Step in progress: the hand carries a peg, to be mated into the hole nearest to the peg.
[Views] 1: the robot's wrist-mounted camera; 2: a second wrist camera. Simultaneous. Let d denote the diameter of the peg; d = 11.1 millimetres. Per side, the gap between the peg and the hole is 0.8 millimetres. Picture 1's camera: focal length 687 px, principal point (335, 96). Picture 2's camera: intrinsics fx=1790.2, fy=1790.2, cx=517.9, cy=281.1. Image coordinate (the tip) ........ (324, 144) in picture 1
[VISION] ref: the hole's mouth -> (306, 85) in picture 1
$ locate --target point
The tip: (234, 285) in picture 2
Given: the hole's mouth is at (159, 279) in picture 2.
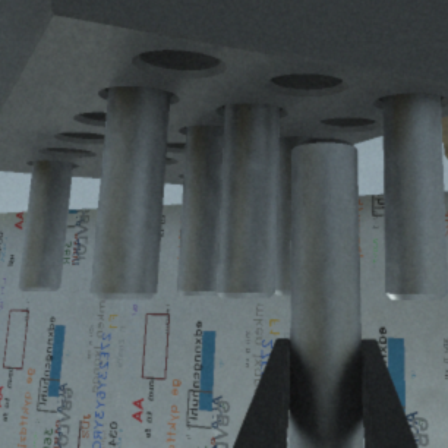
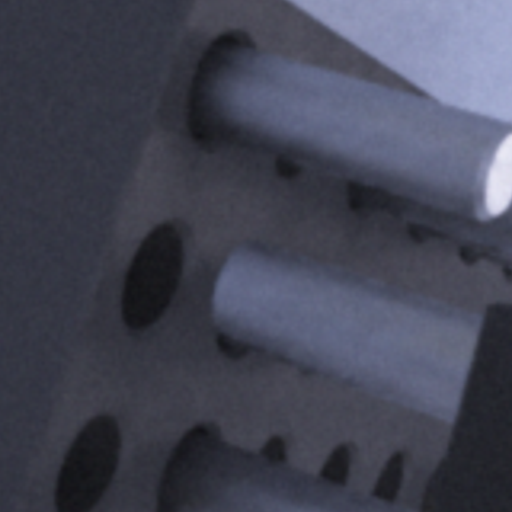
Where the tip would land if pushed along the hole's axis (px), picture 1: (325, 84)
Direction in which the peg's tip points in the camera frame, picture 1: [-0.01, -0.95, 0.30]
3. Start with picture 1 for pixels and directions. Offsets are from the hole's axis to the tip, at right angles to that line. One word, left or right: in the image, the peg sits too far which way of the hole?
right
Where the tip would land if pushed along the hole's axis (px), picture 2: (154, 258)
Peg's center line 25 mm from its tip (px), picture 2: (430, 353)
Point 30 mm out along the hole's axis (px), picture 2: (390, 358)
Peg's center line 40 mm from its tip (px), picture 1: (326, 403)
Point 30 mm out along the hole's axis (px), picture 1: (304, 263)
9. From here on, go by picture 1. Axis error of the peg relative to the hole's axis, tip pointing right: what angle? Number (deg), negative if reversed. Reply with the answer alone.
-0.7
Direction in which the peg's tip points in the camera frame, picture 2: [-0.88, -0.29, 0.37]
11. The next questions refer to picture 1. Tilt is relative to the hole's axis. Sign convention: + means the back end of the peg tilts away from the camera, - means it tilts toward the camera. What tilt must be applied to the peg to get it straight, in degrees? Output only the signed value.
+2.5
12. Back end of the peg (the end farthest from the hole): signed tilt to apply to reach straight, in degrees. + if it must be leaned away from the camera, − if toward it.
2.5°
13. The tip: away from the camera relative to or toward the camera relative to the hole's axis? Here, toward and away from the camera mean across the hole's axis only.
Toward
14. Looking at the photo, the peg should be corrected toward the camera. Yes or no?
No
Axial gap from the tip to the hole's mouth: 10.6 mm
